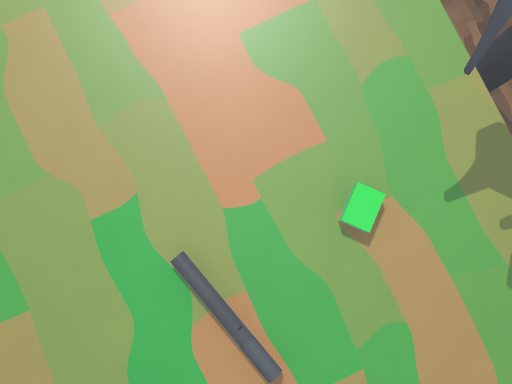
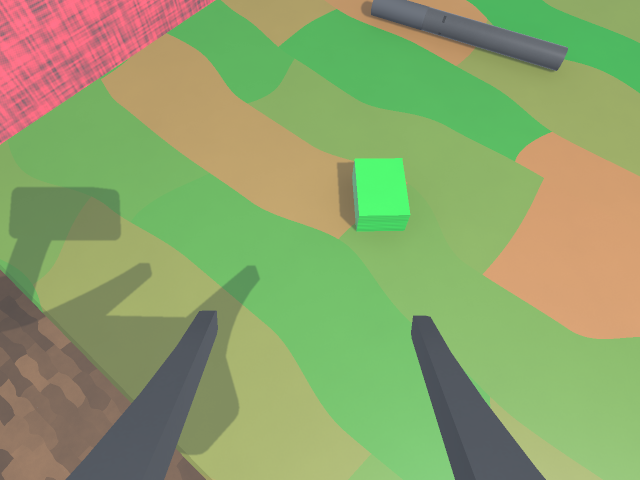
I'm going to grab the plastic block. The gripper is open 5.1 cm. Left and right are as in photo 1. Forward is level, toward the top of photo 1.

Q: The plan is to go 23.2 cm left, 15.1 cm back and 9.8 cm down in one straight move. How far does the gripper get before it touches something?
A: About 27.6 cm
